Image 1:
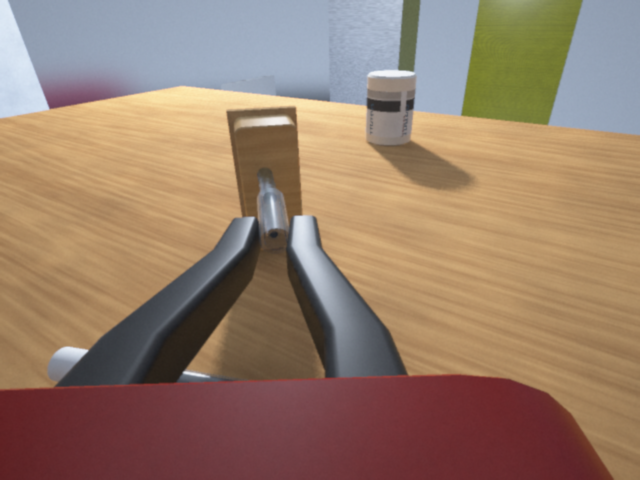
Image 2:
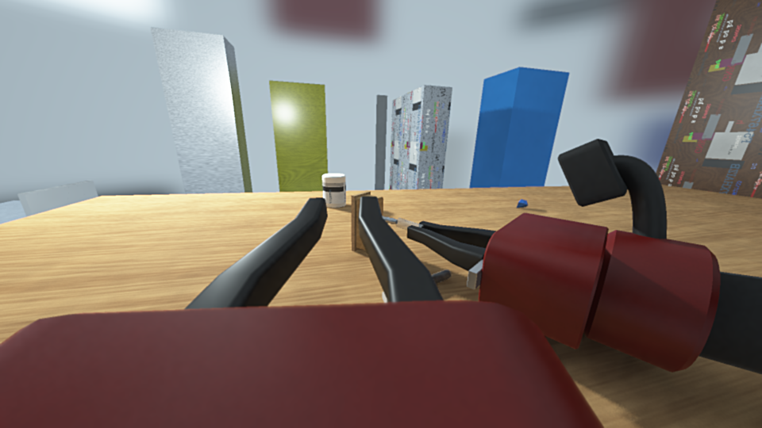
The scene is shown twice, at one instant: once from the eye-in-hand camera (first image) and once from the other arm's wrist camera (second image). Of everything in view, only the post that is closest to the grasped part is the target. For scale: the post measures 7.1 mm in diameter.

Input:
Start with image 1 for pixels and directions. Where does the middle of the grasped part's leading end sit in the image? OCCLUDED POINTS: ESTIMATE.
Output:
(270, 199)

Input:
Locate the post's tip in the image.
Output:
(270, 198)

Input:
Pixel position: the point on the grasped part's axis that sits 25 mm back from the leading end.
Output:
(274, 234)

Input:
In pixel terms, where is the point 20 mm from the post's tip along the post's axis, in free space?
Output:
(274, 220)

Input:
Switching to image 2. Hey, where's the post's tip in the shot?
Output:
(396, 222)

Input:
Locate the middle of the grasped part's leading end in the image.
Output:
(397, 222)

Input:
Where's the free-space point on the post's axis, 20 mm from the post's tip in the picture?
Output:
(413, 225)

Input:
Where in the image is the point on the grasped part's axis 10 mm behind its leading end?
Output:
(405, 224)

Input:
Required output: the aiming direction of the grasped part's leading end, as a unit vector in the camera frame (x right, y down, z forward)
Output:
[-0.82, -0.26, 0.50]

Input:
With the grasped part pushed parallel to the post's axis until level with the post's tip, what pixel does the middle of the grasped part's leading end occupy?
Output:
(396, 222)

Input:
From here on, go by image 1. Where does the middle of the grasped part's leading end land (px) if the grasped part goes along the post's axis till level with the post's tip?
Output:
(270, 198)

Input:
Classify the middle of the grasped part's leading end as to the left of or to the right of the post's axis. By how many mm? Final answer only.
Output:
0 mm

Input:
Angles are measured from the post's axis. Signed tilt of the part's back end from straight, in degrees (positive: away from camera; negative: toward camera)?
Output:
+4.4°

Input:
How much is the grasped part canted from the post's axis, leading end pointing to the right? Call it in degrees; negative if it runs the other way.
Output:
2.4

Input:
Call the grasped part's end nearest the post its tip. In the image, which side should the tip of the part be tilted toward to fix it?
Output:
Left

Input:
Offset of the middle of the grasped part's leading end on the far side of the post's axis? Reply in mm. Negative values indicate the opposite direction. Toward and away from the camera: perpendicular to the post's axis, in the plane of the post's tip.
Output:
0

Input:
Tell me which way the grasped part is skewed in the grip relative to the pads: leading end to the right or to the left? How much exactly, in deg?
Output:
left, 9.3 degrees
